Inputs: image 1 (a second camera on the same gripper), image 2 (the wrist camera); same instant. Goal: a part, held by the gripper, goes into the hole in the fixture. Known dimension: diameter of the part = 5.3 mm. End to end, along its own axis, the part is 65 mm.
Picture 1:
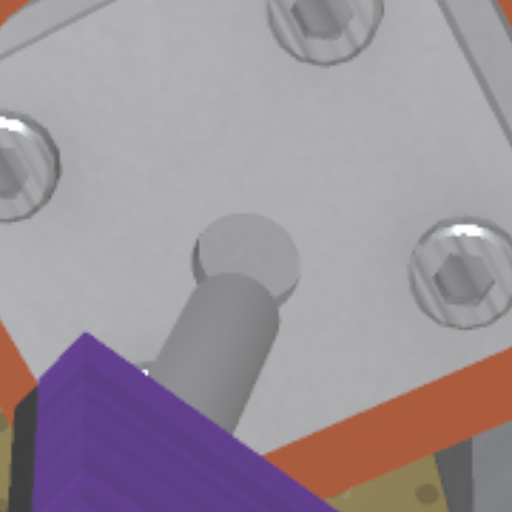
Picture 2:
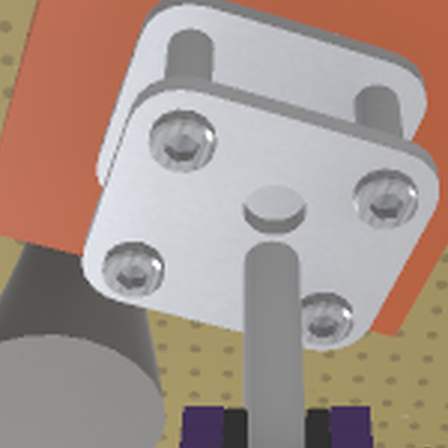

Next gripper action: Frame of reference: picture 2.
It's lined up and straight, so slide it straight in.
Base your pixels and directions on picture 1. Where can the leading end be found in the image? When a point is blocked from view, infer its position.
[234, 314]
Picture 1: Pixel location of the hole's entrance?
[245, 264]
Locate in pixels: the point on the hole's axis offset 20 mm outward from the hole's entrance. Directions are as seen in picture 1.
[190, 398]
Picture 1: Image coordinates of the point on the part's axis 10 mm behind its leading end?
[200, 381]
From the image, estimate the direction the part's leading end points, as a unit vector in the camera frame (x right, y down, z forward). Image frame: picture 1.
[0.21, -0.41, 0.89]
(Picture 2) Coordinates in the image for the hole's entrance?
[274, 210]
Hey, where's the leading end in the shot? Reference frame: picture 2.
[271, 258]
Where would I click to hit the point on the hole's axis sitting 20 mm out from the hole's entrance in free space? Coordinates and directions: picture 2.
[274, 347]
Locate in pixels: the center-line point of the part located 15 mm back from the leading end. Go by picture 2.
[273, 370]
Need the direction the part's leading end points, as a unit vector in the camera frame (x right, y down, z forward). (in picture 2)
[-0.01, -0.76, 0.65]
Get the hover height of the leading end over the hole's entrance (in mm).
7.9 mm
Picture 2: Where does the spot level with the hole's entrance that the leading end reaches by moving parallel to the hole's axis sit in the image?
[271, 207]
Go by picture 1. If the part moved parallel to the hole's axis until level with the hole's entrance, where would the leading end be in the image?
[253, 265]
